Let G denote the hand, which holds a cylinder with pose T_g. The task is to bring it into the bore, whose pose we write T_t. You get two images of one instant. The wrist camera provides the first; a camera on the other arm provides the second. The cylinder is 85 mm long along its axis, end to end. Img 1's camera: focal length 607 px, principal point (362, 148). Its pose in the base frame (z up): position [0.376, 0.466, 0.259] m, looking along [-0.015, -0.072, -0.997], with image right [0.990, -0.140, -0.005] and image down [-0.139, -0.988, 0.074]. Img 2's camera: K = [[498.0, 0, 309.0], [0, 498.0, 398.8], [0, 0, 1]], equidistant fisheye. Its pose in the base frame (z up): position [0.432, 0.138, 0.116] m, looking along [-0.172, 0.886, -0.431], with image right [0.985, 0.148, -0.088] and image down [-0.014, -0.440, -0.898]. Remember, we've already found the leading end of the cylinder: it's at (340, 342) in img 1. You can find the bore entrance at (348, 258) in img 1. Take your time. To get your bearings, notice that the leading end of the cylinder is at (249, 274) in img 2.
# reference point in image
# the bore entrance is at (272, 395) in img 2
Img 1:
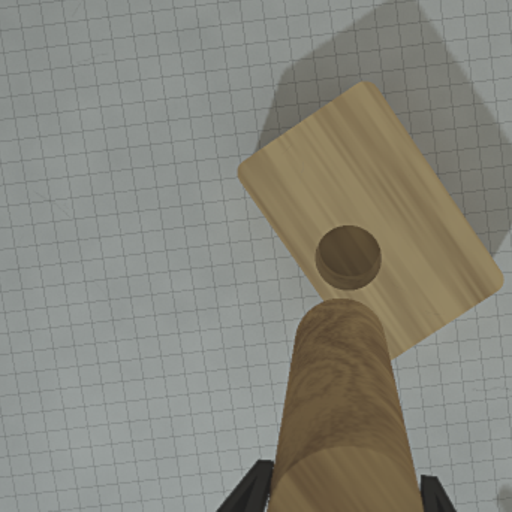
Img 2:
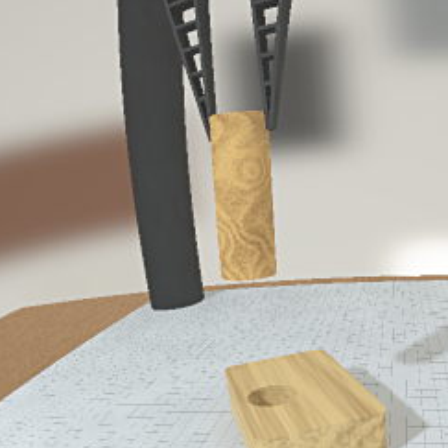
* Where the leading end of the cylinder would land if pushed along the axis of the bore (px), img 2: (265, 401)
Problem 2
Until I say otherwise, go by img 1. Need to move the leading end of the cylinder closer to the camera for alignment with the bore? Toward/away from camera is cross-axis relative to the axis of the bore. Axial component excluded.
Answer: Yes
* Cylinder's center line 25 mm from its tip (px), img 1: (341, 377)
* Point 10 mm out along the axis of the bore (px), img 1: (347, 263)
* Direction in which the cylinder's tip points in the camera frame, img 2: [0.04, 0.89, 0.45]
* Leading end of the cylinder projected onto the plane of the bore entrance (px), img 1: (347, 276)
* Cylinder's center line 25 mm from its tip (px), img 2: (245, 228)
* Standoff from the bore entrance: 75.3 mm
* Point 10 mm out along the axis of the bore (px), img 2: (269, 380)
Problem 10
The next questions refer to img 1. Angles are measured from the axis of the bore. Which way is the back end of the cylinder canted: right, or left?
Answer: It's canted right.
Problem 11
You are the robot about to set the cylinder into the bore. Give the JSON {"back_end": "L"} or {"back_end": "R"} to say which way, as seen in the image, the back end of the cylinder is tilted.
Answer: {"back_end": "R"}
